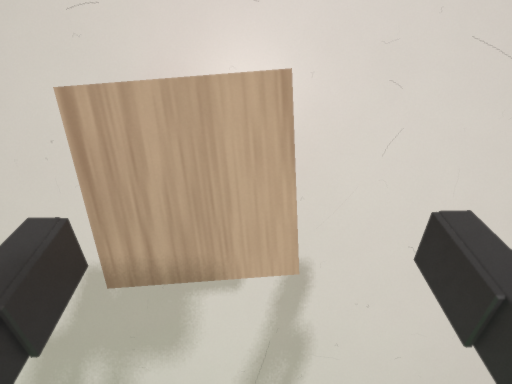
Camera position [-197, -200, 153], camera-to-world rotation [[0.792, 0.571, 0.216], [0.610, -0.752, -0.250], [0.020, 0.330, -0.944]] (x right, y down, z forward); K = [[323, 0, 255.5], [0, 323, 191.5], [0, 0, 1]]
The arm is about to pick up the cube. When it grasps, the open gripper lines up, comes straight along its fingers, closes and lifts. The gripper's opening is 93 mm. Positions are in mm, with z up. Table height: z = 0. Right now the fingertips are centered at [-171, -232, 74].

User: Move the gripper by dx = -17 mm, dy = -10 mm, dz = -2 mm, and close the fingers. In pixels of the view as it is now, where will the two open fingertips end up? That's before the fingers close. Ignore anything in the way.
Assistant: [12, 230] and [350, 224]

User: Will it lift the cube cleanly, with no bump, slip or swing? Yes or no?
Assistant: No
